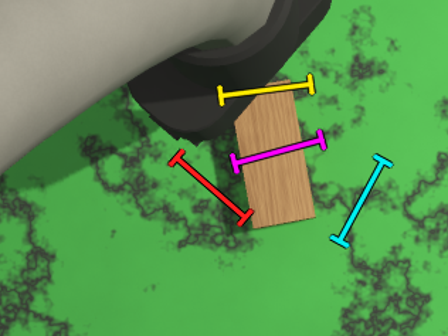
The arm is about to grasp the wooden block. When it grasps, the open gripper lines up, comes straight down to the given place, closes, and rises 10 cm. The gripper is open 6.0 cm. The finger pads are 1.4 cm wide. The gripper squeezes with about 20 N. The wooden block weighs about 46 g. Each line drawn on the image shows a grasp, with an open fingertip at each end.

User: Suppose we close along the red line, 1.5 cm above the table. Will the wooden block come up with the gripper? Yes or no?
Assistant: No
